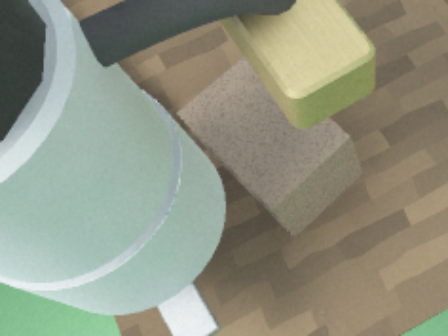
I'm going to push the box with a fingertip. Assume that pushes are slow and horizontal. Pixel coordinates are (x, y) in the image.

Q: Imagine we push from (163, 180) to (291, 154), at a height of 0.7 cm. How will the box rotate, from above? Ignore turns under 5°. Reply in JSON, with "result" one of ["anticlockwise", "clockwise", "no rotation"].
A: {"result": "clockwise"}
